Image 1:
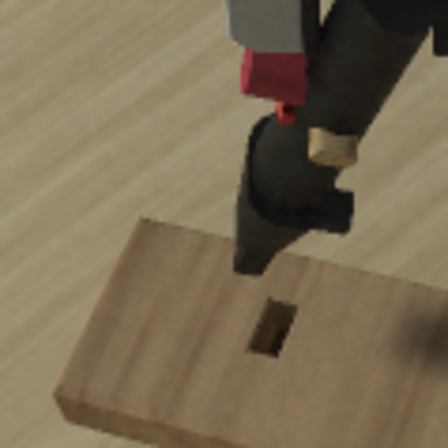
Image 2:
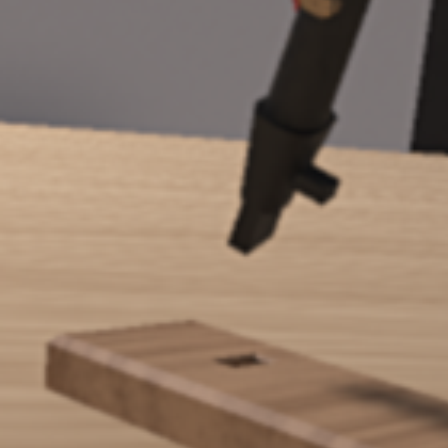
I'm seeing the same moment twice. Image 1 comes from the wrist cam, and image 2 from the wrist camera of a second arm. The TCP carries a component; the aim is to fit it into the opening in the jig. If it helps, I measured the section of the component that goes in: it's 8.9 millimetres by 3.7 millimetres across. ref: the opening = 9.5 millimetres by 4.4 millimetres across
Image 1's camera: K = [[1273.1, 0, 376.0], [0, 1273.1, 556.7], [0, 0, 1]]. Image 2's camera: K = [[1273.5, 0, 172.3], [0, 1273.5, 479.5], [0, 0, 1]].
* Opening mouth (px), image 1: [274, 326]
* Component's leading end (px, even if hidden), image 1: [248, 244]
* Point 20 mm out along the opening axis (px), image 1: [257, 239]
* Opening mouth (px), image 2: [245, 360]
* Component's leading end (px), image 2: [249, 241]
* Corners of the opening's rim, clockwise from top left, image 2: [215, 360], [255, 354], [274, 360], [234, 366]
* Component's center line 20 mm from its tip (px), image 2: [289, 130]
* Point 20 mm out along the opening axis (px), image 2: [258, 238]
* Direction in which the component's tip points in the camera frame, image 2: [-0.25, 0.70, 0.67]
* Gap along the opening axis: 19 mm
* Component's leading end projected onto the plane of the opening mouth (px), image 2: [237, 359]
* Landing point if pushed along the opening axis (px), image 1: [265, 328]

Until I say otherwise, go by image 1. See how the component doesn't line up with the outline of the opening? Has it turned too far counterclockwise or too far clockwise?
counterclockwise

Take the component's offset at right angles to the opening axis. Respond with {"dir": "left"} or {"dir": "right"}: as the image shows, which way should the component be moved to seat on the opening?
{"dir": "right"}

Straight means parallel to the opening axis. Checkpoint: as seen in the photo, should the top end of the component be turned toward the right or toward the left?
left

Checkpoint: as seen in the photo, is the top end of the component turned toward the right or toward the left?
right

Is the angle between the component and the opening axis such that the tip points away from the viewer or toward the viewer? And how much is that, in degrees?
20 degrees away

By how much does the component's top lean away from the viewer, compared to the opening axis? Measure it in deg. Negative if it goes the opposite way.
-20
